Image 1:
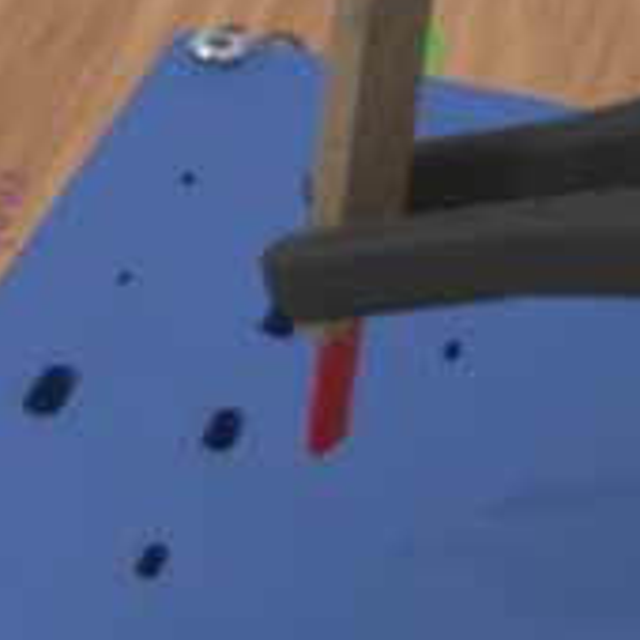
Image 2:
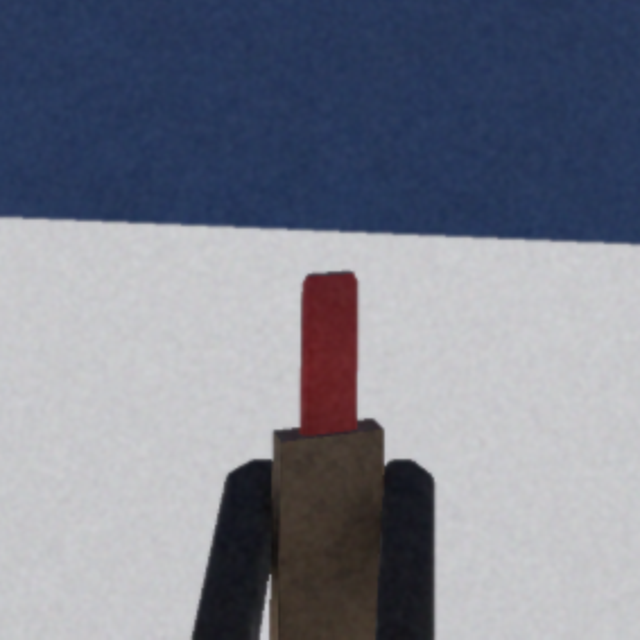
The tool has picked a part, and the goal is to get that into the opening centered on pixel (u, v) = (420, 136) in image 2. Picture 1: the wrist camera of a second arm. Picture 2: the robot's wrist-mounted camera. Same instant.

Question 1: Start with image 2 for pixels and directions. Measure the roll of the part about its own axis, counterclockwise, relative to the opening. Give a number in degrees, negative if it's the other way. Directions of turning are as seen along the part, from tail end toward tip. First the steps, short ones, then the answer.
Across its tip, its midline runs from (306, 275) to (353, 271)
Matched to the opening, that would run from (306, 273) to (354, 273)
So it's rolled about 22° clockwise
Final answer: -22
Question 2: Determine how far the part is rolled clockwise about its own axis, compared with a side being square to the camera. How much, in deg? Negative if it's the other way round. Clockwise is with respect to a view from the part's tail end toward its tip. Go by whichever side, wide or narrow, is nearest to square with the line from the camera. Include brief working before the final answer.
Across its tip, its midline runs from (306, 275) to (353, 271)
Square to the camera, that would run from (306, 273) to (354, 273)
So it's rolled about 16° clockwise
Final answer: 16
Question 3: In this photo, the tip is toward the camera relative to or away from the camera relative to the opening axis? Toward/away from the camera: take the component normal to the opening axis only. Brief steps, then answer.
Image 2: tip at (330, 273), opening at (420, 136)
Image 1: tip at (325, 445), opening at (152, 560)
Let g be the gap along the axis, d the offset away from image 2's camera, and s the offset to the right in image 2
s ≈ -7.0 mm
In image 2 it looks 10.6 mm out along the axis: 0.99 g - 0.12 d = 10.6
In image 1 it looks 12.1 mm across the axis (right is positive): -0.96 d - 0.3 s = 12.1
Solving: g = 9.4 mm, d = -10.4 mm
Final answer: toward
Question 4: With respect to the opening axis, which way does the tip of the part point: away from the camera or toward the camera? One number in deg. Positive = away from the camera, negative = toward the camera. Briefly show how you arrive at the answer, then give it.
Tip at (330, 273)
20 mm back along its center line: (327, 548)
If it were straight, that would be at (317, 546)
The difference has a component of 1.4 px toward the camera
At about 5.88 px/mm, that's 1.4 / 5.88 = 0.2 mm
Its tail end leans asin(0.2 / 20) = 1° that way, so its tip points away from the camera
Final answer: 1
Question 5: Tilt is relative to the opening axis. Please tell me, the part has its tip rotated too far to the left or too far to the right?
Too far to the left.
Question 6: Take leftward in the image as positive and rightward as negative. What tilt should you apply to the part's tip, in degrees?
-2°
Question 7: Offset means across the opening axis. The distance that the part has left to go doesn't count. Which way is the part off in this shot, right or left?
It's off to the left.
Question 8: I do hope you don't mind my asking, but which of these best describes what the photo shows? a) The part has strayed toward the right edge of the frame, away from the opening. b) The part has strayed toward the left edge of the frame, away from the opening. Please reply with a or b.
b
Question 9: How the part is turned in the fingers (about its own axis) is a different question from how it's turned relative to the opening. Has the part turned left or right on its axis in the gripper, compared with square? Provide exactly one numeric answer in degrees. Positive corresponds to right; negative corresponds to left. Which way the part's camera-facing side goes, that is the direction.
21
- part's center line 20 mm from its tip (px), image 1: (355, 214)
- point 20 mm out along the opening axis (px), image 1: (173, 333)
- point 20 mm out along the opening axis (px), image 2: (411, 376)
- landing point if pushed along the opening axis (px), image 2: (336, 149)
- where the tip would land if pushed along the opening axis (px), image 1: (311, 548)
